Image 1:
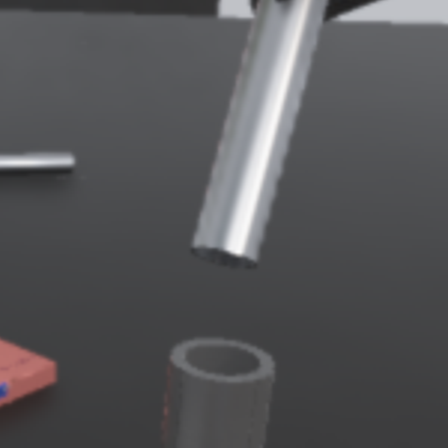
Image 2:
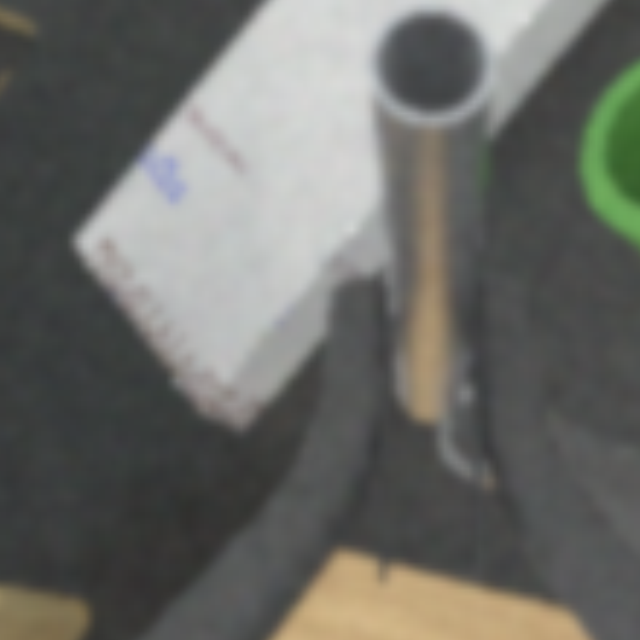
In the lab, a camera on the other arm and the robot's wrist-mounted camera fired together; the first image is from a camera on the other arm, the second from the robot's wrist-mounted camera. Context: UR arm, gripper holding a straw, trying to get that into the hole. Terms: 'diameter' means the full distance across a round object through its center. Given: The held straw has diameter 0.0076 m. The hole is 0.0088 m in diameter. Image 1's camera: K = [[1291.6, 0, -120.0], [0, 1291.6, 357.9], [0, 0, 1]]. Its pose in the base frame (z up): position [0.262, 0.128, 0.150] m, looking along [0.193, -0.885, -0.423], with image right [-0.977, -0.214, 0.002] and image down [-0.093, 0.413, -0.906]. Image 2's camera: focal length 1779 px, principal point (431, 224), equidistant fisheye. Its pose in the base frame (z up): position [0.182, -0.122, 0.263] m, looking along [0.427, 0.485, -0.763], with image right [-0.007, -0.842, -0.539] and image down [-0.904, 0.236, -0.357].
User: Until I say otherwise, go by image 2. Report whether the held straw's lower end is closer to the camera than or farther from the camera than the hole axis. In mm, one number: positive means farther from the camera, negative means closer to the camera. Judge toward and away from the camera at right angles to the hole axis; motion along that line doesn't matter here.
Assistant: -0.2
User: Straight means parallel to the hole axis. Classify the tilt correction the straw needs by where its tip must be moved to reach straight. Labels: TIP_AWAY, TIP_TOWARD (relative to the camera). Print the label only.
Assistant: TIP_TOWARD
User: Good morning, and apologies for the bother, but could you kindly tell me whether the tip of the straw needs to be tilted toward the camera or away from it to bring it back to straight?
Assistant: Toward
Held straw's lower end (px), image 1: (223, 257)
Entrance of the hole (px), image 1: (222, 359)
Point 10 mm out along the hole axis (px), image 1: (232, 280)
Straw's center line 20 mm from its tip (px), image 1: (267, 93)
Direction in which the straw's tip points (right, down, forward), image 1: [-0.28, 0.96, -0.09]
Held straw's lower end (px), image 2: (431, 388)
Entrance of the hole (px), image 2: (479, 427)
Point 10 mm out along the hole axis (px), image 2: (435, 405)
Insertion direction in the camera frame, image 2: [0.54, 0.36, 0.76]
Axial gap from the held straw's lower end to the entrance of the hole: 12.3 mm
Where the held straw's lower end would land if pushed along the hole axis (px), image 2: (485, 417)
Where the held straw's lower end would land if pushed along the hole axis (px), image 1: (211, 355)
